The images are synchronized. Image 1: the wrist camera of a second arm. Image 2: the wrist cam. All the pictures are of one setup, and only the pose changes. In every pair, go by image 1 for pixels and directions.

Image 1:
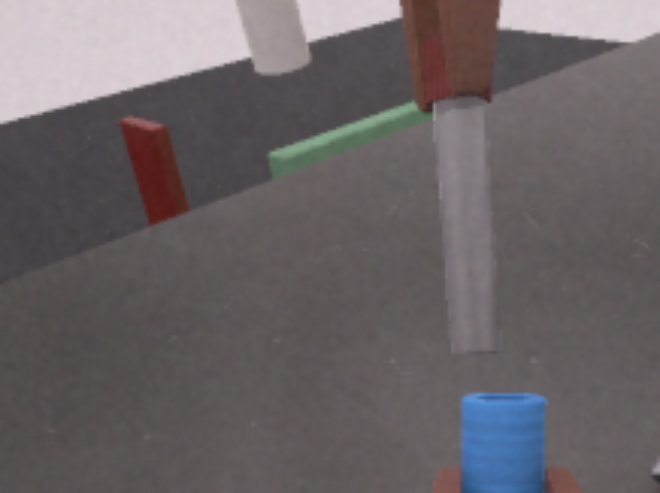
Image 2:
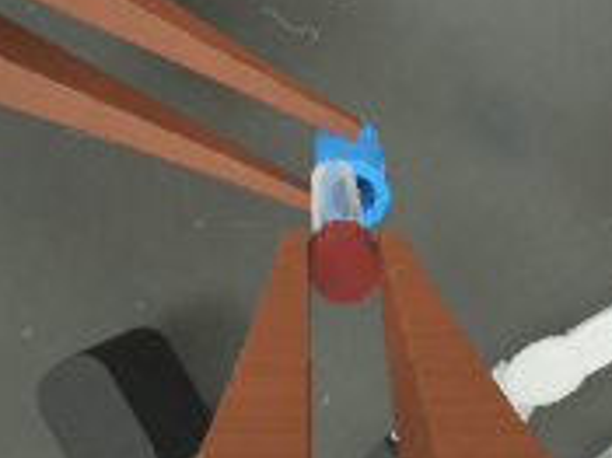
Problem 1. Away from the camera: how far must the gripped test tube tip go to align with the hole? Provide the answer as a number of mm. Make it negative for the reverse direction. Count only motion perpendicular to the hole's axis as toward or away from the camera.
7
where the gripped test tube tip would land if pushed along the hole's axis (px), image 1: [476, 402]

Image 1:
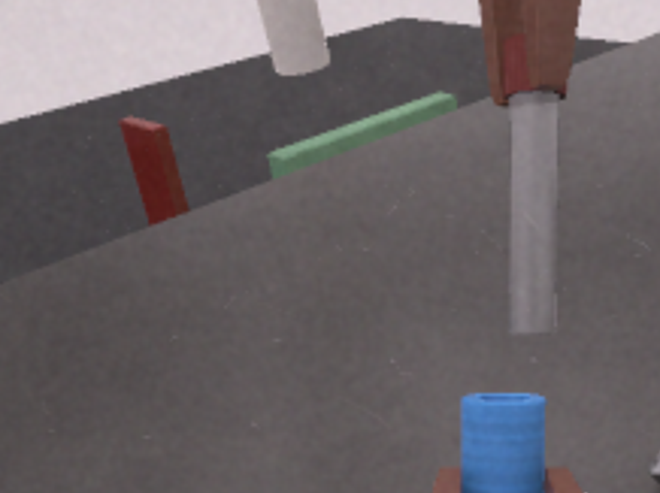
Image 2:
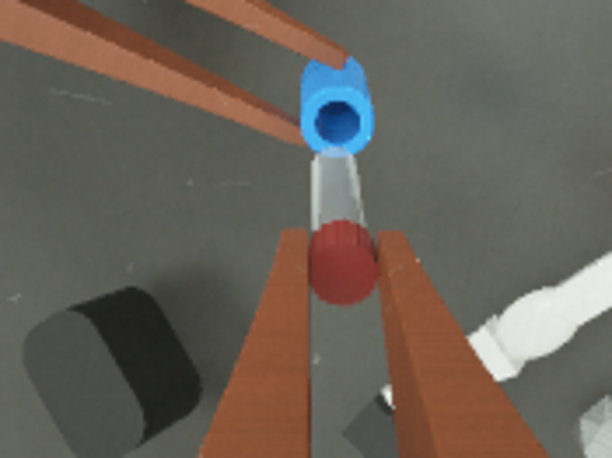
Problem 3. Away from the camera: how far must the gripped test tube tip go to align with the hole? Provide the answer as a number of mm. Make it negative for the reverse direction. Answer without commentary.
-1
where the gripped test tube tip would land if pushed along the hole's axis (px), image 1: [531, 396]

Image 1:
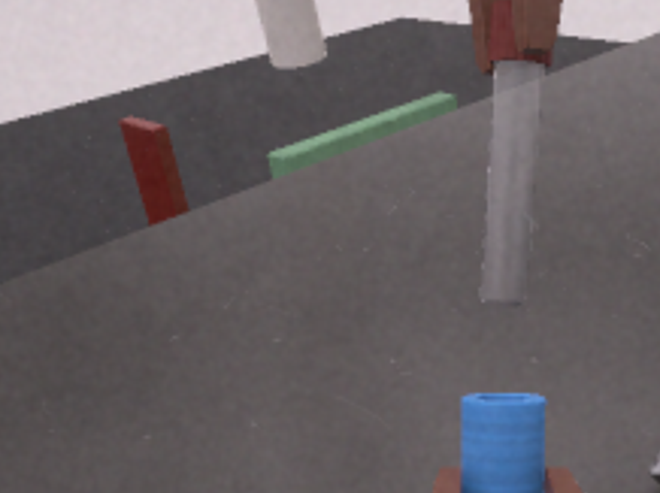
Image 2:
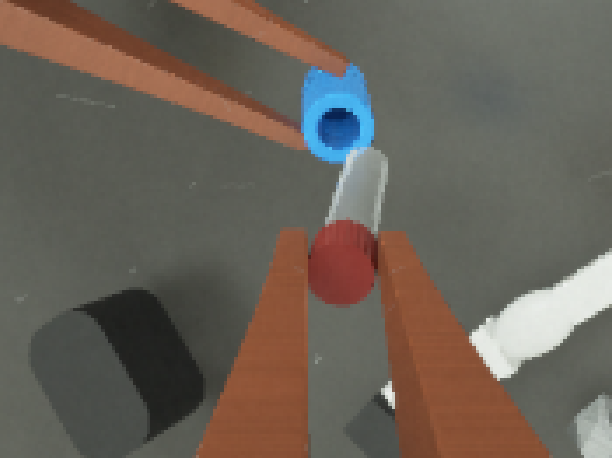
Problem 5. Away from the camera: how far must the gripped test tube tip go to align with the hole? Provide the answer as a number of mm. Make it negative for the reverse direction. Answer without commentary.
-5
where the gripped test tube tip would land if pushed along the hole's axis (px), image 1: [502, 393]

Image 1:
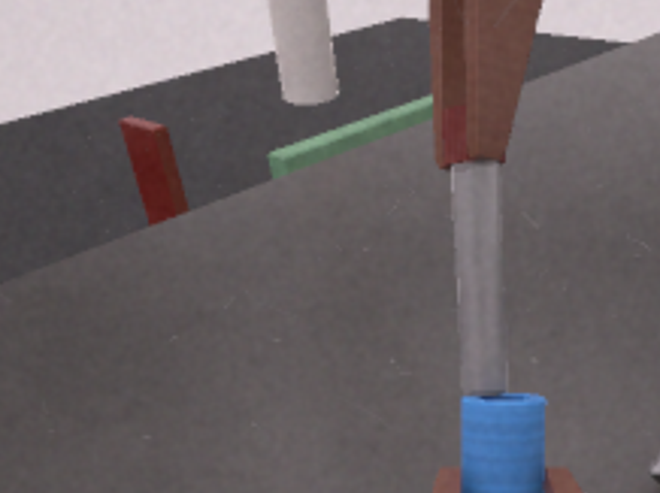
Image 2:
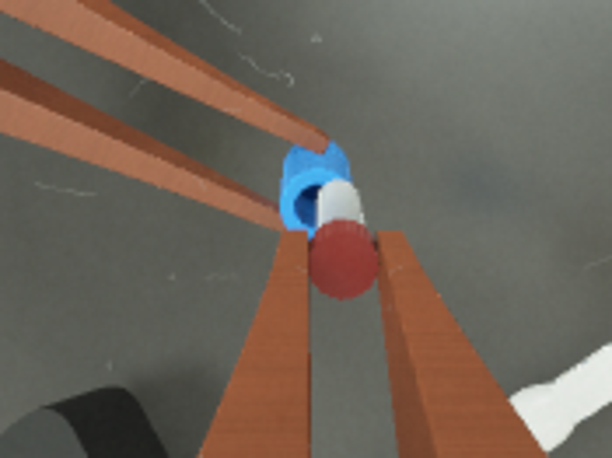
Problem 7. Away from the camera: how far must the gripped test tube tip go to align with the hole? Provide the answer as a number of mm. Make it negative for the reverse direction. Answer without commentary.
-3
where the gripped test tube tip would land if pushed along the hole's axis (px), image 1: [485, 395]

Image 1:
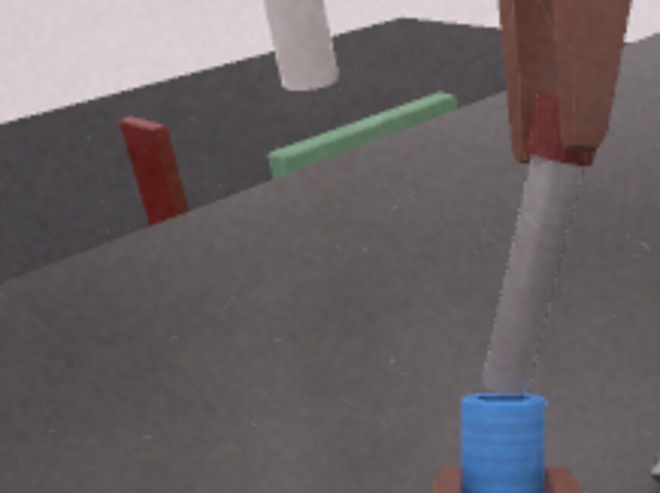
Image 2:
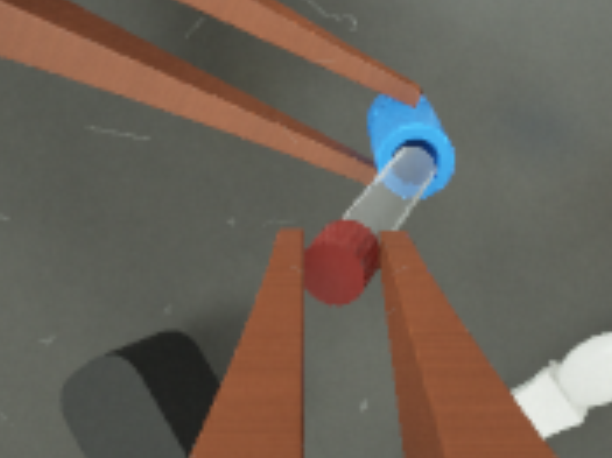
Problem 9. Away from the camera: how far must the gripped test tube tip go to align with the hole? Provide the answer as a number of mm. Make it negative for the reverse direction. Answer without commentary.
0
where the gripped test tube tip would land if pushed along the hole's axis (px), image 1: [504, 397]
